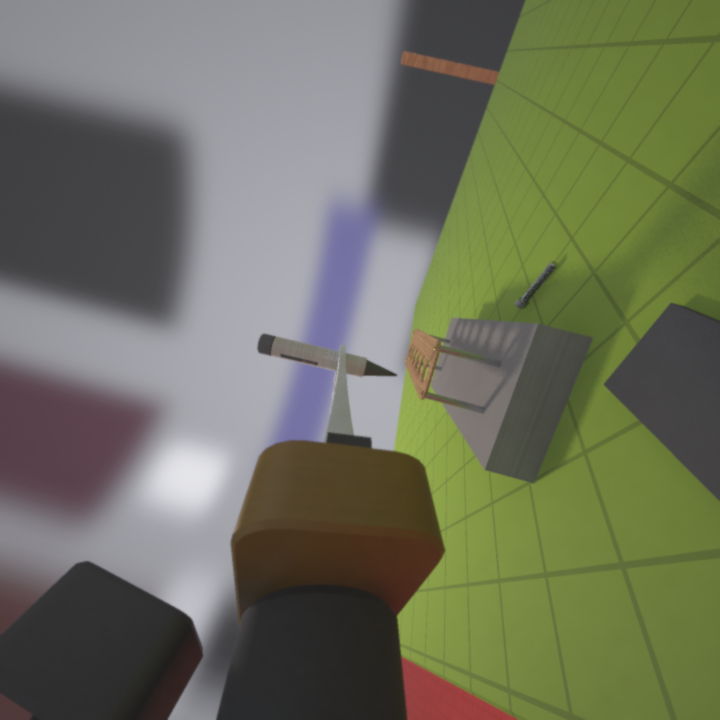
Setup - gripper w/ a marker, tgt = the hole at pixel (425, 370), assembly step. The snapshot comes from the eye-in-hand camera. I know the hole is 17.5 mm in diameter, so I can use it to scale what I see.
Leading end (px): (397, 375)
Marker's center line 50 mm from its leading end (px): (334, 360)
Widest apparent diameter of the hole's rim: 23 px
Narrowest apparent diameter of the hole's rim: 4 px
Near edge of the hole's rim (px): (427, 370)
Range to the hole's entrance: 22.1 cm
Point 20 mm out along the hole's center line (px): (399, 363)
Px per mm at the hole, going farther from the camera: 0.3
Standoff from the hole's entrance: 19.1 mm
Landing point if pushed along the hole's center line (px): (420, 381)
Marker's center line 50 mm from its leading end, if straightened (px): (335, 359)
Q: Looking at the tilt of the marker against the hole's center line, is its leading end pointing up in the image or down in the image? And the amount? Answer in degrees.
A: Up, 1°
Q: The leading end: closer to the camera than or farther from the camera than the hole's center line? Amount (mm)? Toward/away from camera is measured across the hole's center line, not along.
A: Hard to tell from this view: somewhere between 3.0 mm farther and 19.0 mm farther. A closer look or another angle would help.
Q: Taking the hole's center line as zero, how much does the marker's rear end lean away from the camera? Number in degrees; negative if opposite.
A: -6
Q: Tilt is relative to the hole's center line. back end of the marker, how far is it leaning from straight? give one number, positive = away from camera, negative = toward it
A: -6°
